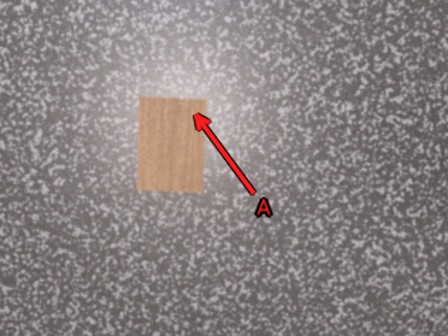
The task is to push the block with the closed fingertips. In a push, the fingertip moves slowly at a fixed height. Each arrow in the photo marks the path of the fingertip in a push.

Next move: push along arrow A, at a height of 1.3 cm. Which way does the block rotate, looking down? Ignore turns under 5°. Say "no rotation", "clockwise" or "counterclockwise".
counterclockwise
